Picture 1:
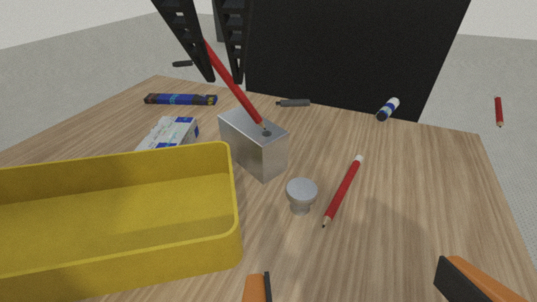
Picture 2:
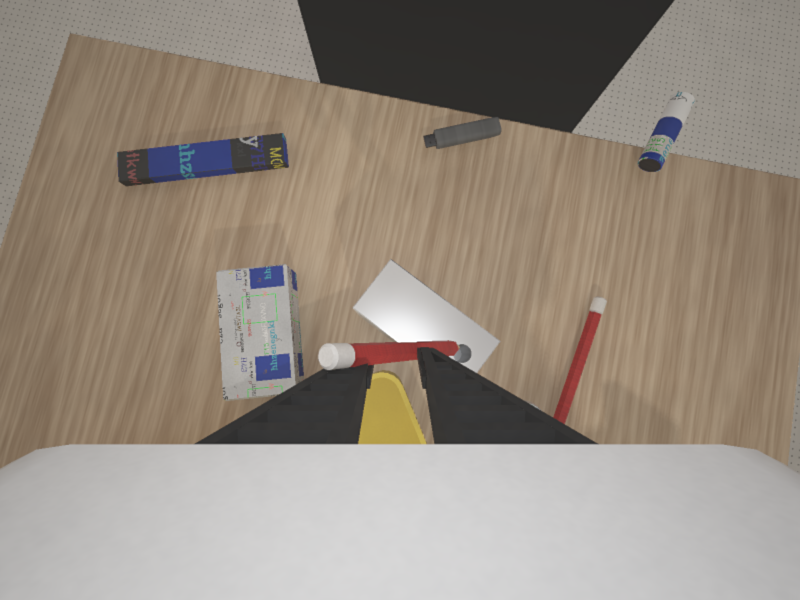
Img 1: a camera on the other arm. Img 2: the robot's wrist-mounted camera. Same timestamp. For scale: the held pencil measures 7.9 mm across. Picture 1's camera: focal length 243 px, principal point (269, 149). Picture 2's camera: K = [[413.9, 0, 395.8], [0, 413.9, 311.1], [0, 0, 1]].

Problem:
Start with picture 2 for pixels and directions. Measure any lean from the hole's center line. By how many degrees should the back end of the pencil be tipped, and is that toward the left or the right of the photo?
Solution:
32°, toward the right.
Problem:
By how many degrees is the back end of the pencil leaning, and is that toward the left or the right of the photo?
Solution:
32°, toward the left.
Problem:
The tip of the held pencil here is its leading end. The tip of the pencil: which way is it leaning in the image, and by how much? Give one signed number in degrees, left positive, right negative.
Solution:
-32°
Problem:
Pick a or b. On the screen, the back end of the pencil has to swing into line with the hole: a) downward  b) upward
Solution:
b
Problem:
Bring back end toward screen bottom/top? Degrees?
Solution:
Toward screen top, 3°
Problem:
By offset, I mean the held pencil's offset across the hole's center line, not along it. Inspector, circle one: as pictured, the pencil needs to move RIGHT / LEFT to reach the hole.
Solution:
Right
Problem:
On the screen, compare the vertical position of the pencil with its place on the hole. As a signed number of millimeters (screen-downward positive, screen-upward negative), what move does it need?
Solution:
+3.0 mm
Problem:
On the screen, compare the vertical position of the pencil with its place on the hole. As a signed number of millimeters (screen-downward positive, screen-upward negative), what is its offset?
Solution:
-3.0 mm
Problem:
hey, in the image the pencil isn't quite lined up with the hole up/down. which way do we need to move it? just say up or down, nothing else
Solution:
down
